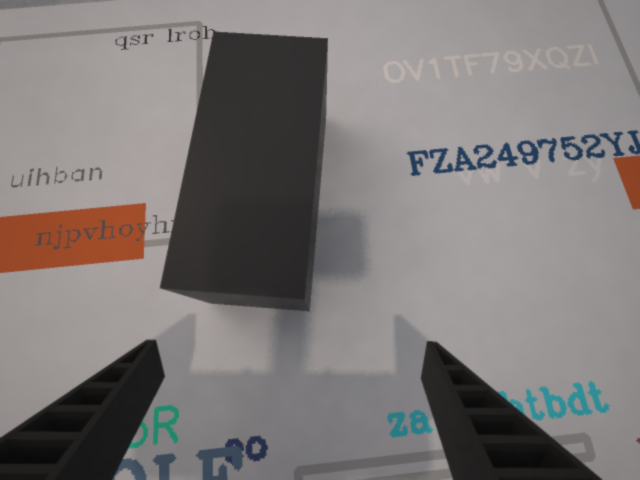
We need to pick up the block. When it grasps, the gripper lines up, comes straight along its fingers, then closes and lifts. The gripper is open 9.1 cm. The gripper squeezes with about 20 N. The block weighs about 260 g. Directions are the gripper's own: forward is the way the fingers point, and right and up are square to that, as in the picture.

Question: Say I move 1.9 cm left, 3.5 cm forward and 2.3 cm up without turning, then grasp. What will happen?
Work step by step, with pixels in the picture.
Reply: Open fingertips: (141, 254) and (362, 255)
Their height above the table: 3.1 cm
Way in: clear.
The fingers overlap it by 3.0 cm from their tips.
Width at the pads: 4.9 cm
Once gripped, the pads press on it head-on.
Weight: about 260 g
Center of mass: (264, 180)
The pads can hold that.
Answer: It's held firmly, and lifts cleanly.

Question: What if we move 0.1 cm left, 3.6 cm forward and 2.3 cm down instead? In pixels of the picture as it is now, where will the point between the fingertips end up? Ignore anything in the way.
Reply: (298, 340)

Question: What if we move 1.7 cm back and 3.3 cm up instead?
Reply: (283, 307)
